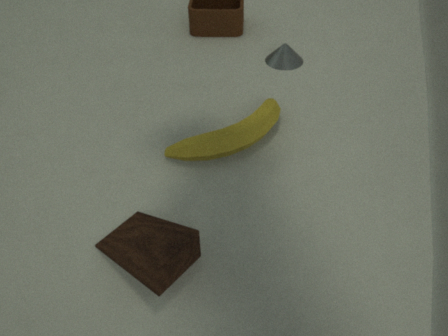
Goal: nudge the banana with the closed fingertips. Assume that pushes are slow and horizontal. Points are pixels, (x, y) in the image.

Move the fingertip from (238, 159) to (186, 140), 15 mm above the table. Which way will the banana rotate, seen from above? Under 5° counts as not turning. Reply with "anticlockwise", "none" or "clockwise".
clockwise
